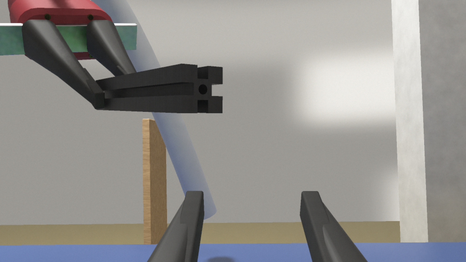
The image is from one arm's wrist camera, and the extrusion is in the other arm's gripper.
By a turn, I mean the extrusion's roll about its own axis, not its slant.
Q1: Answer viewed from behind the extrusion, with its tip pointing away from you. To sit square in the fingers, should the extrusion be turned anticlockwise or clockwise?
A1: clockwise
